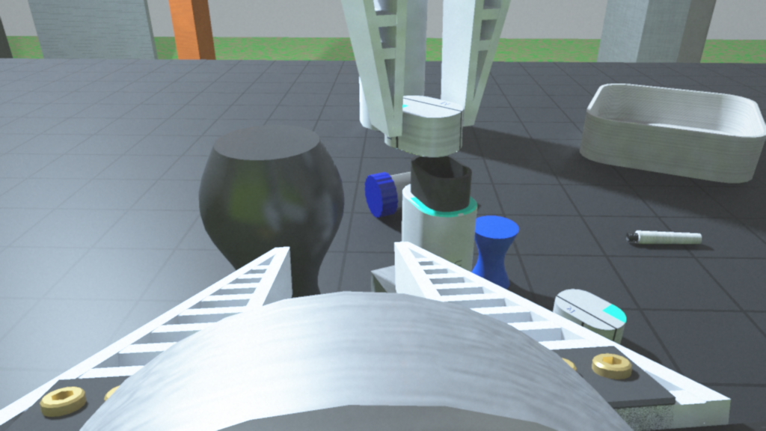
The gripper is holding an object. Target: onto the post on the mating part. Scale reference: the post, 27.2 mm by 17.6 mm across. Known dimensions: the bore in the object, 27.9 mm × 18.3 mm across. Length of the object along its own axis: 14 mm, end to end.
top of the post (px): (440, 165)
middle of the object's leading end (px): (422, 143)
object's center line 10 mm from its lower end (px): (422, 117)
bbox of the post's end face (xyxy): [411, 152, 471, 180]
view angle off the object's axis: 70°
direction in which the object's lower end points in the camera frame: [0.03, 0.88, 0.47]
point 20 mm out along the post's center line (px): (443, 113)
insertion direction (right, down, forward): [0.00, 0.89, 0.46]
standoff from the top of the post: 8 mm
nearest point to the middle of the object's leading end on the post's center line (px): (441, 145)
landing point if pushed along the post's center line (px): (421, 163)
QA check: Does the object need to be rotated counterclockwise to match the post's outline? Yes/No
No
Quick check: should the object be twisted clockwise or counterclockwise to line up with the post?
clockwise
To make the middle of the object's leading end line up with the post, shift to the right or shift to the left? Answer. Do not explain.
right
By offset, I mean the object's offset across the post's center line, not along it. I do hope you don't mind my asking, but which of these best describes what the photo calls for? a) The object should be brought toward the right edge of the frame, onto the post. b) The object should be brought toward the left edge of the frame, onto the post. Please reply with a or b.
a
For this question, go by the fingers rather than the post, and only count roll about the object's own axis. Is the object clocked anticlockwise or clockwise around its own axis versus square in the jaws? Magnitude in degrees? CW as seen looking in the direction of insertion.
anticlockwise, 23°
